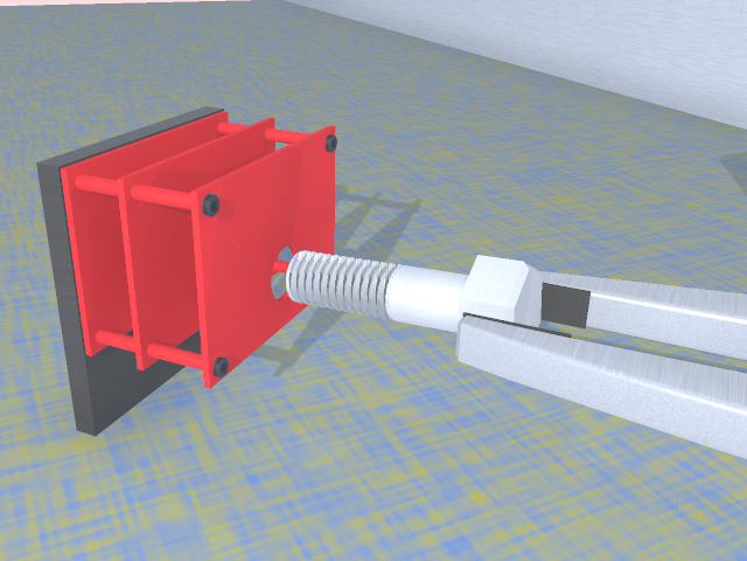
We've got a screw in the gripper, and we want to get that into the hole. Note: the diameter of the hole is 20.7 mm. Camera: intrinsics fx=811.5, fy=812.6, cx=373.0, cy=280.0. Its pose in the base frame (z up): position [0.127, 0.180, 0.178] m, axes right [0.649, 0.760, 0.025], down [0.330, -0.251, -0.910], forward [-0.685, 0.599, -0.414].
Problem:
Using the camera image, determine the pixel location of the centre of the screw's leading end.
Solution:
[299, 276]
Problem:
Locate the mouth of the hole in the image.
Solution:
[285, 273]
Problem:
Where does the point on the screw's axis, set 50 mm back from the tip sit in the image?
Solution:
[422, 296]
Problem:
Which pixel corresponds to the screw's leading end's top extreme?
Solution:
[304, 251]
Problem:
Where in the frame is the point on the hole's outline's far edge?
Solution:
[297, 275]
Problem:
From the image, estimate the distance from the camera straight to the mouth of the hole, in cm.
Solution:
30.2 cm
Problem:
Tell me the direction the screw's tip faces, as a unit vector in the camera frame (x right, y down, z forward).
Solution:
[-0.88, -0.14, 0.46]
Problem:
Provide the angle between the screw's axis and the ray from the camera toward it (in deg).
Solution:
57.5 degrees
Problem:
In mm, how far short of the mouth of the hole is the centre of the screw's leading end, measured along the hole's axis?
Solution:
6.0 mm
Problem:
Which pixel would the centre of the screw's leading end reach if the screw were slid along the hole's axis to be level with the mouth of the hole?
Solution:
[285, 273]
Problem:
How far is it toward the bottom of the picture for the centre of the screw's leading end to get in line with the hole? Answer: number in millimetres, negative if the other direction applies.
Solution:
0.1
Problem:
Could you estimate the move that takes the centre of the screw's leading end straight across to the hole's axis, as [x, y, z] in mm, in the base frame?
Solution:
[0.0, 0.0, -0.1]
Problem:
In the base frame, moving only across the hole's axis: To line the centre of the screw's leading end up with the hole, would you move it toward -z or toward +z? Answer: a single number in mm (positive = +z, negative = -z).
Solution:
-0.1
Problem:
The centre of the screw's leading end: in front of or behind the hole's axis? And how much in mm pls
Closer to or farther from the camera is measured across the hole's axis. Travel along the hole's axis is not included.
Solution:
In front, 0.1 mm
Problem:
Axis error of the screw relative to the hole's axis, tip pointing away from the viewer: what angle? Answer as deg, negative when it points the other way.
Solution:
6.8
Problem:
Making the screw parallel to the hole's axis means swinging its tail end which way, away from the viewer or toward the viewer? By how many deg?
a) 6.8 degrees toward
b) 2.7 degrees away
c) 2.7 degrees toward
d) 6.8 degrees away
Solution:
d
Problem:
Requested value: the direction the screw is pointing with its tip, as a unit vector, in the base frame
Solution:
[-0.93, -0.35, -0.08]
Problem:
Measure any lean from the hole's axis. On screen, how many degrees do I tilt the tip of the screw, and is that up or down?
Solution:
1.8°, up
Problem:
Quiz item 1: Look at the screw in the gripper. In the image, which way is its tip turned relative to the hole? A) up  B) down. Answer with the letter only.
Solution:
B
